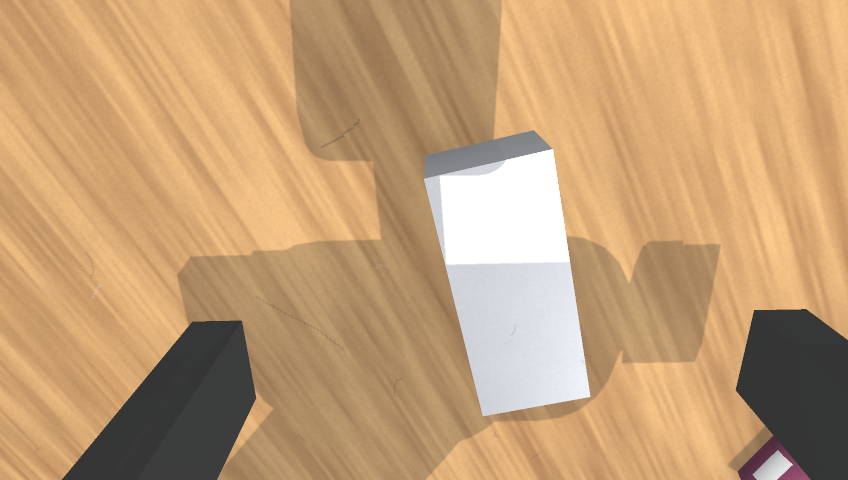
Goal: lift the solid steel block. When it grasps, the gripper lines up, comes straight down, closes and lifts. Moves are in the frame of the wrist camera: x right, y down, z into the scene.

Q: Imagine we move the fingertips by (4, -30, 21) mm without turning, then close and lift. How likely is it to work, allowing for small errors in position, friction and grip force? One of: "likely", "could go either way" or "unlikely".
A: likely

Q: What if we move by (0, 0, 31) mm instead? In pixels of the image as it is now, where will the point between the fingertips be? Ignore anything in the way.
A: (476, 325)

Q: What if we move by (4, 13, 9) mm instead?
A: (506, 405)

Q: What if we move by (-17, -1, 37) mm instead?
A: (408, 319)
